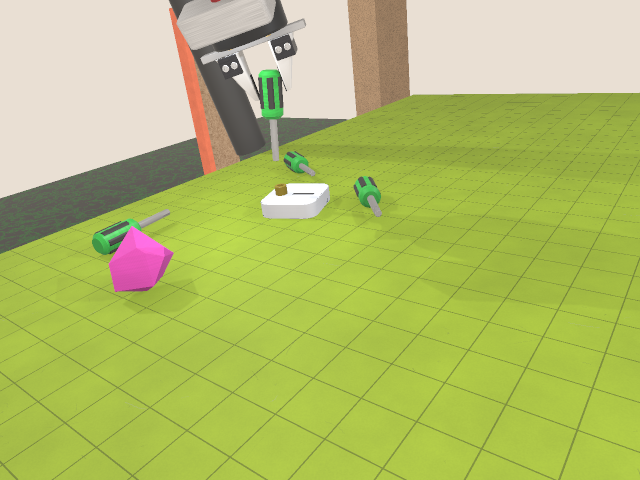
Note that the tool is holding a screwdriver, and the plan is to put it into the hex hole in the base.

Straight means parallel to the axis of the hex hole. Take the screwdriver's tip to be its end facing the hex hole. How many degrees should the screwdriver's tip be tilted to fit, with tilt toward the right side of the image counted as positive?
4.2°

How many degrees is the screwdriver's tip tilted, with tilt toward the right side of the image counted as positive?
-4.2°
